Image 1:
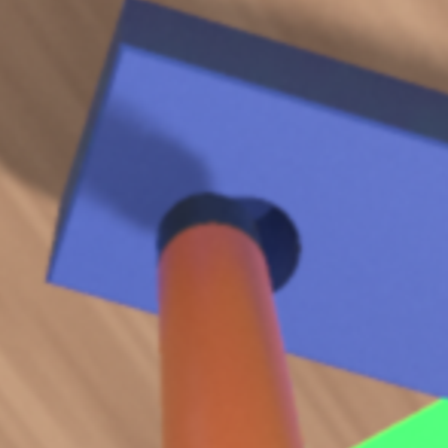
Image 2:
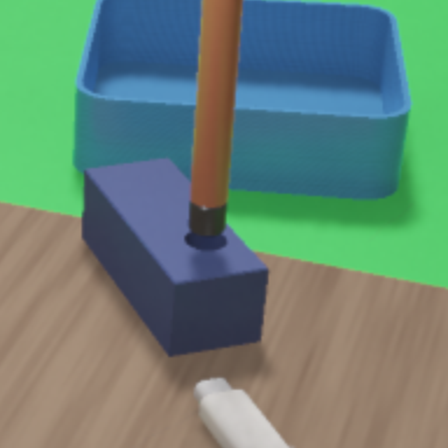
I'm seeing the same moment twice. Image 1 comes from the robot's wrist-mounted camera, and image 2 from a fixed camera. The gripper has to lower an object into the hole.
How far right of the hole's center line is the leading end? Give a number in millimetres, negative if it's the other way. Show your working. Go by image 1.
Leading end at [207, 237], hole at [243, 249]
Gap along the axis ≈ 7.9 mm
Pushed straight in, it lands at [204, 213]
Its miss has a component of 34.2 px left
Scale that way ≈ 7.92 px/mm
Offset = 34.2 / 7.92 = 4.3 mm
So: -4.3

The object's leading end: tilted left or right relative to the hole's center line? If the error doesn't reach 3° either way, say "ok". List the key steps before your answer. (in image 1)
Leading end at [207, 237]
30 mm back along its center line: [220, 347]
If it were straight, that would be at [216, 350]
The difference has a component of 4.2 px right
At about 9.98 px/mm, that's 4.2 / 9.98 = 0.4 mm
Its back end leans asin(0.4 / 30) = 1° that way, so its leading end points left
So: ok

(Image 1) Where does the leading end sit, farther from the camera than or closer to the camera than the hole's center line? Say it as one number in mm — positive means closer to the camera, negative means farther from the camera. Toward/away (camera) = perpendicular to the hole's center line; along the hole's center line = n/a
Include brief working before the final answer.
Image 1: leading end at [207, 237], hole at [243, 249]
Image 2: leading end at [206, 229], hole at [205, 240]
Let g be the gap along the axis, d the offset away from image 1's camera, and s the offset to the right in image 1
s ≈ -4.3 mm
In image 1 it looks -2.1 mm out along the axis: 0.39 g + 0.92 d + 0.03 s = -2.1
In image 2 it looks 3.5 mm out along the axis: 0.87 g + 0.38 d + 0.31 s = 3.5
Solving: g = 8.0 mm, d = -5.5 mm
So: 5.5

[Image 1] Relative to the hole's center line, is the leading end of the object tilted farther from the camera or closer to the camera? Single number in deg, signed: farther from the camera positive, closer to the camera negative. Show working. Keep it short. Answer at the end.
If it were straight, the object would be seen about 22° from end-on
It's seen about 22° from end-on
Its back end leans 22 - 22 = 0°
So: 0
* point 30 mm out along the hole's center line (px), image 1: [259, 358]
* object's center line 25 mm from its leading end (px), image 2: [211, 162]
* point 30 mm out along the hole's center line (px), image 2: [213, 160]
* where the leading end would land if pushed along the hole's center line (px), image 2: [204, 250]

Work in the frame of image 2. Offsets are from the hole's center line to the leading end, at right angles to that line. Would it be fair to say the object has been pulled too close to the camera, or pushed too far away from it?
pulled

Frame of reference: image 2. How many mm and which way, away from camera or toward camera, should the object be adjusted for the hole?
7.0 mm away from the camera.
